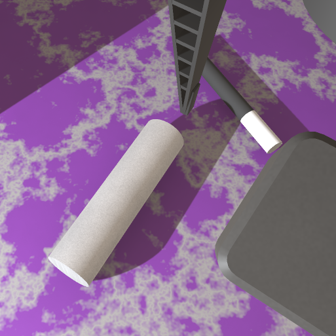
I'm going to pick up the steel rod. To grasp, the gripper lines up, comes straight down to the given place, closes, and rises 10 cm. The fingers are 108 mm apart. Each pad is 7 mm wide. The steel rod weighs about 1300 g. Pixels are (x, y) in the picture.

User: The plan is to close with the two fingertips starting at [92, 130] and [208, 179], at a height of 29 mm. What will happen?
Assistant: It slips out of the fingers as they lift.
